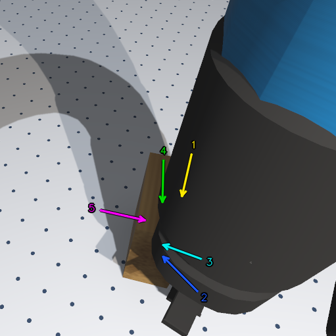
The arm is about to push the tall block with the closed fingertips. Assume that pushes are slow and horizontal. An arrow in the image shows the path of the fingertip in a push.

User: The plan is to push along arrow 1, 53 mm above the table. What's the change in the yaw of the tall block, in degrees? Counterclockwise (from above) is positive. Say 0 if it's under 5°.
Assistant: -18

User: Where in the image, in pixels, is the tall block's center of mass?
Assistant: [158, 223]

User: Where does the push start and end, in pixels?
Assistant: From [191, 154] to [182, 195]
